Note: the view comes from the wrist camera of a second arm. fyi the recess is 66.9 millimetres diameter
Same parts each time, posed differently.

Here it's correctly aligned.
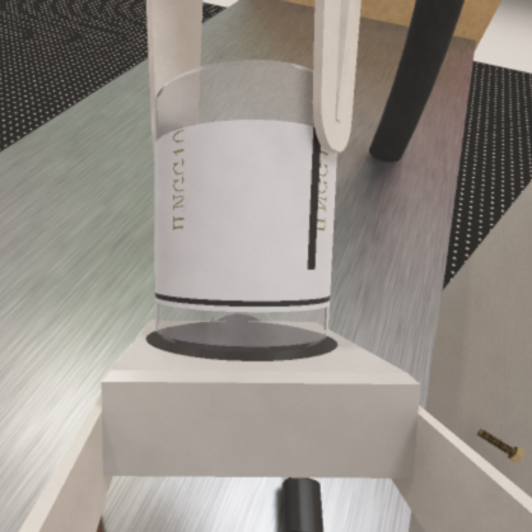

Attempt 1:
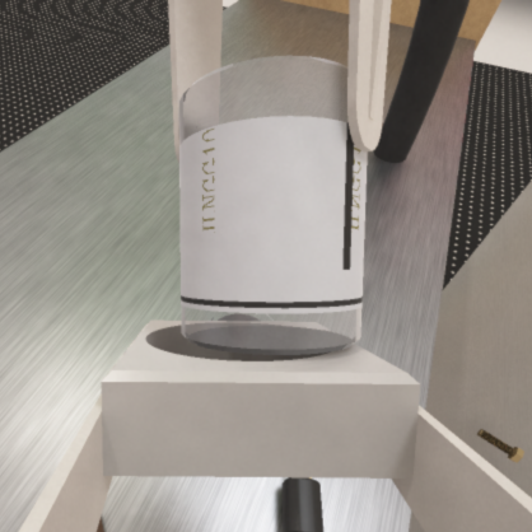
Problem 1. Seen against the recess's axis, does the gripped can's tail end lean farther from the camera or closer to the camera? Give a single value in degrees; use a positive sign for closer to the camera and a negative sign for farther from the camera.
-1
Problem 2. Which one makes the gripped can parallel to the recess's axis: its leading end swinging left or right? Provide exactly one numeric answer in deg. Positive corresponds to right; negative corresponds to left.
-1
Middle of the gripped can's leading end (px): (267, 337)

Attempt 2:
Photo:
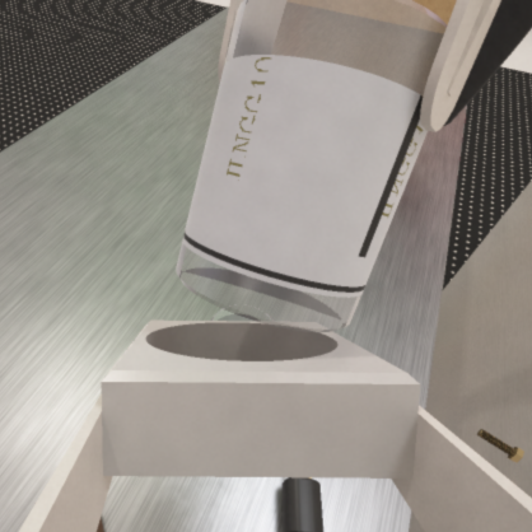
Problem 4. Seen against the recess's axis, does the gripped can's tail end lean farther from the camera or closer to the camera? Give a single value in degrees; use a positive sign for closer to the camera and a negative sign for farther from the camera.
11
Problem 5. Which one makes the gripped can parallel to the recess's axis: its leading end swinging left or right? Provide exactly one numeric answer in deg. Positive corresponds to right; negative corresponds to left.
15
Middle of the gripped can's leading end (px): (260, 295)

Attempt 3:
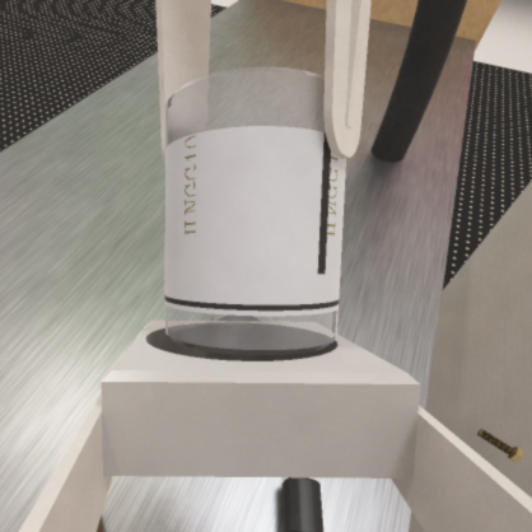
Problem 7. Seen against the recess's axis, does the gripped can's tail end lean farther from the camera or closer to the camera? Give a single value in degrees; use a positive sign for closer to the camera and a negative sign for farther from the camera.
0
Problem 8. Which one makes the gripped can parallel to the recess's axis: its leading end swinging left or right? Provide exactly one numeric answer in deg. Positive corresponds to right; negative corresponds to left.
0
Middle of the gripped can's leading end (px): (248, 336)

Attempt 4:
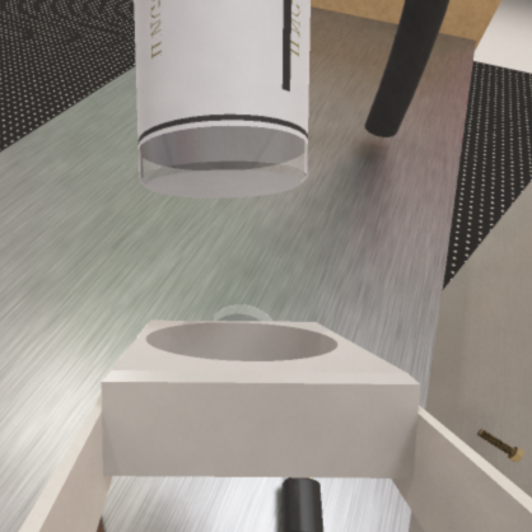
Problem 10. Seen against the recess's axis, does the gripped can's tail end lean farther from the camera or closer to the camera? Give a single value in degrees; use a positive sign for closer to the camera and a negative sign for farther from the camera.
0
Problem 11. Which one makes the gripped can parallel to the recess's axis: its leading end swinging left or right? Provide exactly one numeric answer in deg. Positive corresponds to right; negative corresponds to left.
-1
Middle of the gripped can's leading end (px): (222, 186)

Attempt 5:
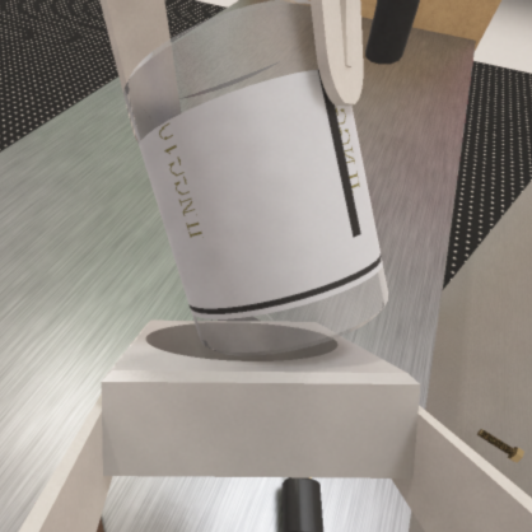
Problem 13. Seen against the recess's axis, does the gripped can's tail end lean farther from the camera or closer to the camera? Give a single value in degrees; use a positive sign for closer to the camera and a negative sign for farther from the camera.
9
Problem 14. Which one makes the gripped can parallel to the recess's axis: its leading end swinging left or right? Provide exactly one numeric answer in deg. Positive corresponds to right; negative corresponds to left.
-16
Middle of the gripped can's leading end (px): (289, 318)

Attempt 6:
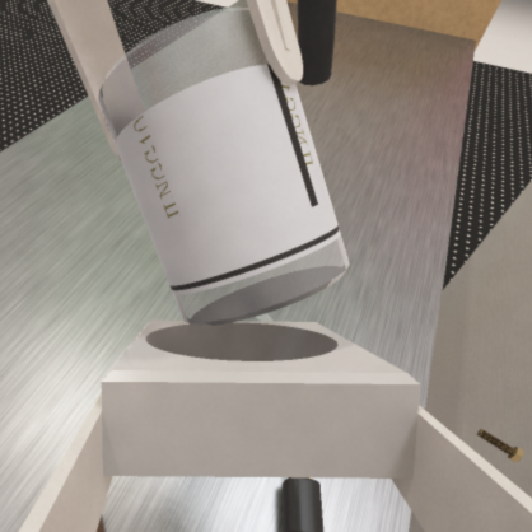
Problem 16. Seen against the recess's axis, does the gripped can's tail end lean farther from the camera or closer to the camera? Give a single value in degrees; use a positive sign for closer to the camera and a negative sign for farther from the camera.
6
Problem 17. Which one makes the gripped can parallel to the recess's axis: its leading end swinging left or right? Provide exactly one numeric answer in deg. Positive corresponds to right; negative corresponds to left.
-20
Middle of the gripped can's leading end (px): (263, 294)

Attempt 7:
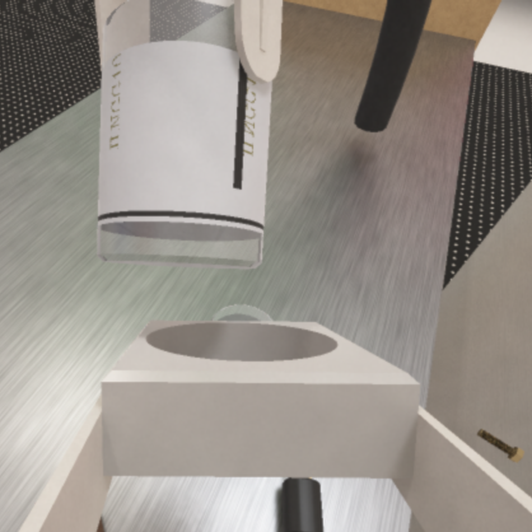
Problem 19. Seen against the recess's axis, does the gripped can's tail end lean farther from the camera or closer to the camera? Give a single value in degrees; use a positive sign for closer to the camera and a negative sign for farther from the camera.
-3
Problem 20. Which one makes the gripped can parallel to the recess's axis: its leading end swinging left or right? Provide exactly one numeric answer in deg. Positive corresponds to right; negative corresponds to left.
2
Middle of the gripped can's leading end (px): (179, 265)
